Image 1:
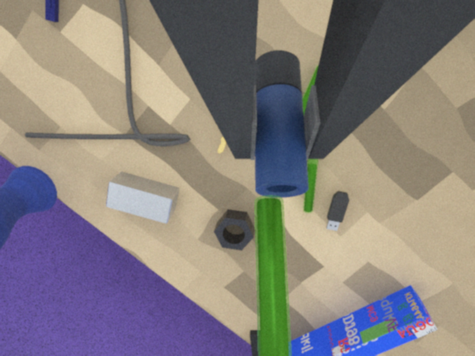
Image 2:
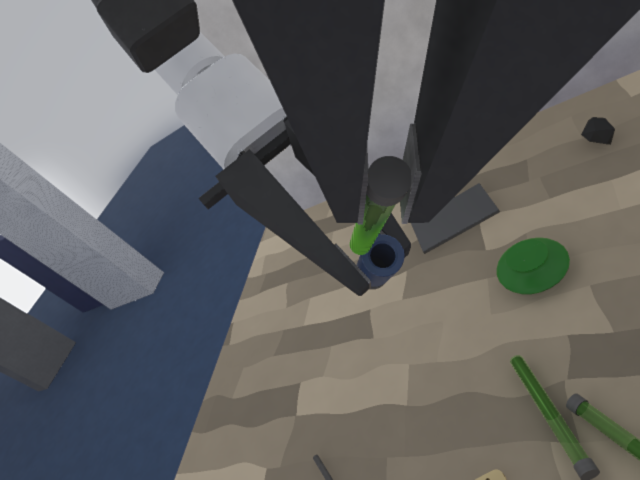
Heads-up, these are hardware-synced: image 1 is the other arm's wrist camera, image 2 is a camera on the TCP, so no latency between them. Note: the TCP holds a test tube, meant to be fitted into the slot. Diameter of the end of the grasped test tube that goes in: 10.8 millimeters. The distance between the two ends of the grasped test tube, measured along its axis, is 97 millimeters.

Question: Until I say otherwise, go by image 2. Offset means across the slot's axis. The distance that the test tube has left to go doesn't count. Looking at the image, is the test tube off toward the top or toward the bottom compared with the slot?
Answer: It's off toward the top of the image.
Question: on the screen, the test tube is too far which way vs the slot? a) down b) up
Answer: b
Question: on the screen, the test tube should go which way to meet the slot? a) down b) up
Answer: a
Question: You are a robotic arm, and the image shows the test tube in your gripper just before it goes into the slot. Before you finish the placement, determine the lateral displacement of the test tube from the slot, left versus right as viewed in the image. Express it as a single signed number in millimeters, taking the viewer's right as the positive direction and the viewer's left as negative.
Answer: -11.9 mm
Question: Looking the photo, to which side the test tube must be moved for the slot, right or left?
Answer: Right
